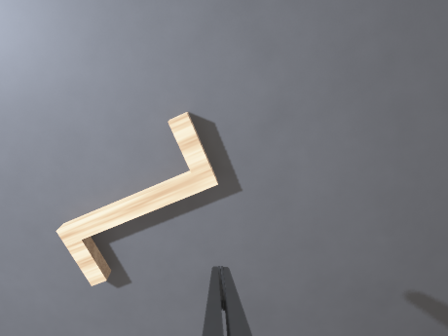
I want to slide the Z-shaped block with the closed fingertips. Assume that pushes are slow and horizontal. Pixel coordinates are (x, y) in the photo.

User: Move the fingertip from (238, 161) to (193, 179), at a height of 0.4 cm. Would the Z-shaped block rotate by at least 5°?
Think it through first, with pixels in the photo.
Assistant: In the photo, it goes mostly left.
The center of mass is at (136, 205).
The push's line passes through the center of mass.
Pushing left, through the center of mass, slides it with almost no turn.
Answer: No
